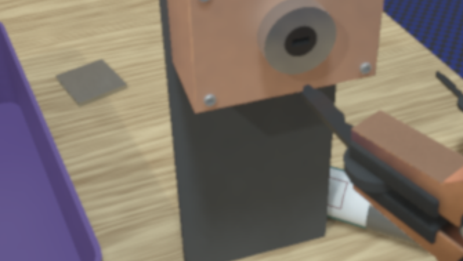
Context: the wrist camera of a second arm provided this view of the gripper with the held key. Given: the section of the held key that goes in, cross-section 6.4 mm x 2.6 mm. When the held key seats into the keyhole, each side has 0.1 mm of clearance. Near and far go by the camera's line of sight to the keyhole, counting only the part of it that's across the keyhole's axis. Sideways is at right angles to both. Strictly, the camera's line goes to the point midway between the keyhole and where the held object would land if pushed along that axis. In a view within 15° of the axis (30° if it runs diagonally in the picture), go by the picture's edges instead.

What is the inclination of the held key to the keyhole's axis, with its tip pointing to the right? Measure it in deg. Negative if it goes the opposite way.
-5

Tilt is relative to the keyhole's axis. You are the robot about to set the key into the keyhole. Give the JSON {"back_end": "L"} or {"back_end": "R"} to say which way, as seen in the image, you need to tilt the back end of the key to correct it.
{"back_end": "L"}

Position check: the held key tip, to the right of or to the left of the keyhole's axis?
left

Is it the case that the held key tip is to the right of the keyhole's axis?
no

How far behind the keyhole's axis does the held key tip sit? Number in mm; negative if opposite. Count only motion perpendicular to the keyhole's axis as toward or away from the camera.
+4.3

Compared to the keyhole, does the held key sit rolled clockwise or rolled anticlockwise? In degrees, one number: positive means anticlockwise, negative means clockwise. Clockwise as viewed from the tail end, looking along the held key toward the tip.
+6
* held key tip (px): (306, 87)
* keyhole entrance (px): (300, 41)
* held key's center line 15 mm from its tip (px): (328, 111)
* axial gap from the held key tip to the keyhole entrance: 16.3 mm
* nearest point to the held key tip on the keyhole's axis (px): (319, 66)
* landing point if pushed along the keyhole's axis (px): (288, 62)
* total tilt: 5 deg
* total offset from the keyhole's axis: 9.0 mm
